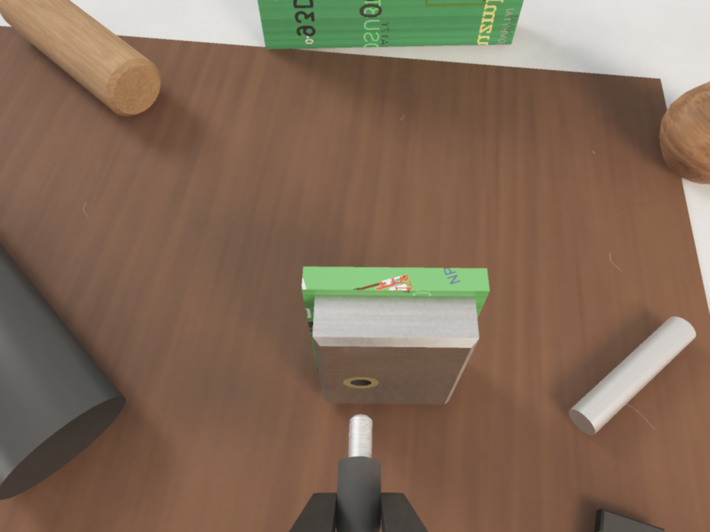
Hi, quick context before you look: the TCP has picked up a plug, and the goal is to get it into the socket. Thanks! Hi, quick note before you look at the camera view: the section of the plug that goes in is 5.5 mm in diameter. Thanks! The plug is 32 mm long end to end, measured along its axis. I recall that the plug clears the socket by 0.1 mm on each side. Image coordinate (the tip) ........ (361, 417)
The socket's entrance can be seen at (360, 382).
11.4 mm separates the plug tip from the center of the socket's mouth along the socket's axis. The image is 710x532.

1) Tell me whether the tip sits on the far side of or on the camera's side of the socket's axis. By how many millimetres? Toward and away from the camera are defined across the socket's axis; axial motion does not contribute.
8.3 mm to the camera's side

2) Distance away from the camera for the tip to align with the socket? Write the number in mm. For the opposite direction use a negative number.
8.3

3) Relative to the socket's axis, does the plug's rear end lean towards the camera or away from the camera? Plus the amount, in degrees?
6° towards

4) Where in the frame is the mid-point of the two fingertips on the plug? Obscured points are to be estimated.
(358, 500)

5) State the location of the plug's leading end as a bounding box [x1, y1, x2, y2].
[353, 414, 368, 420]

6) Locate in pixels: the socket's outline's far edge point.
(360, 385)

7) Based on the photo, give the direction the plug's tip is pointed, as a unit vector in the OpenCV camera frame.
[0.03, -0.82, 0.58]

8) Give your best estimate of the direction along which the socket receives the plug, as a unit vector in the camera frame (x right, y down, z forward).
[0.01, -0.87, 0.50]

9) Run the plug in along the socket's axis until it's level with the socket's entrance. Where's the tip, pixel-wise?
(361, 372)

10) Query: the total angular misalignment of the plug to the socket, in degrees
6
